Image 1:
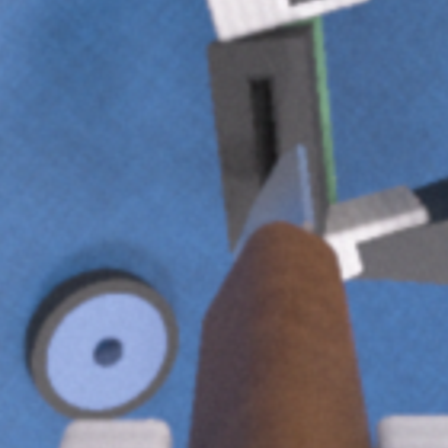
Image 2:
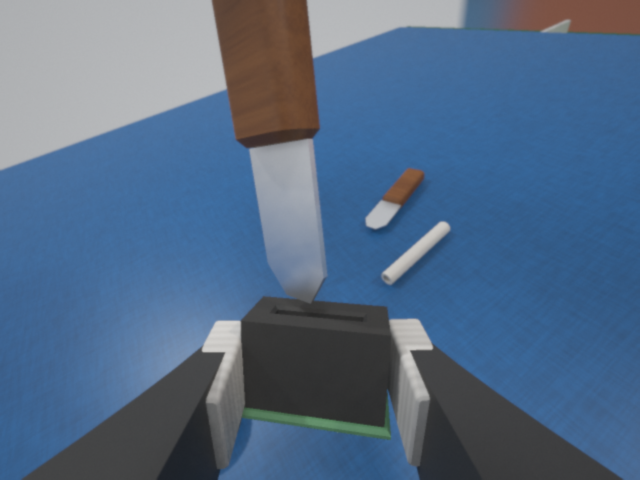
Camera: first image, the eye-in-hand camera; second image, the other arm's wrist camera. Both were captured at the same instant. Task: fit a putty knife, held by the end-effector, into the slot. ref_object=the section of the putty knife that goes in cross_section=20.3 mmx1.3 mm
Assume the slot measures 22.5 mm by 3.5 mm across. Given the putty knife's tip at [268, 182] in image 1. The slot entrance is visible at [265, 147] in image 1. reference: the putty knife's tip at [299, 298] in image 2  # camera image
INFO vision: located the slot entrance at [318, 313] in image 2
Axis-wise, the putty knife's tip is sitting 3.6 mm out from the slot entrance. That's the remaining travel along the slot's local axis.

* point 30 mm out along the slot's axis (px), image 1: [242, 197]
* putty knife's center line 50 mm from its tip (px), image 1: [271, 340]
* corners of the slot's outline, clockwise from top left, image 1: [247, 80], [269, 79], [283, 213], [262, 214]
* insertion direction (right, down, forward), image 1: [0.11, -0.23, 0.97]
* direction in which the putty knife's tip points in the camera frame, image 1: [0.01, -0.33, 0.94]
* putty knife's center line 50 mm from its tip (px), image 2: [269, 81]
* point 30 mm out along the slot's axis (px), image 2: [321, 193]
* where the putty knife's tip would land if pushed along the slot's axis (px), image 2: [299, 311]
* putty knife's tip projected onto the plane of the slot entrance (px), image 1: [270, 177]

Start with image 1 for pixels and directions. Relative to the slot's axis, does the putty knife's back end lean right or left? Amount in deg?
right, 6°

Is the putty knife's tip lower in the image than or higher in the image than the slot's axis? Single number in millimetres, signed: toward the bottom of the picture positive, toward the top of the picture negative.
4.9

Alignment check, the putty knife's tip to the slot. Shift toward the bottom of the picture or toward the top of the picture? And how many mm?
up, 4.9 mm

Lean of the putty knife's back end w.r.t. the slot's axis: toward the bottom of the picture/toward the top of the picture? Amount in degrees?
down, 6°

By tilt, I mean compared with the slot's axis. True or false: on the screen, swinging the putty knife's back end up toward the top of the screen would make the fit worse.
False

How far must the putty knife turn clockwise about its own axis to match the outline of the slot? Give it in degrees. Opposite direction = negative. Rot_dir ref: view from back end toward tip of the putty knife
-34

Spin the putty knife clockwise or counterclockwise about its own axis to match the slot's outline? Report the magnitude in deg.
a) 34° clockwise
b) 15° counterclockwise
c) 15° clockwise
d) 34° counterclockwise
d
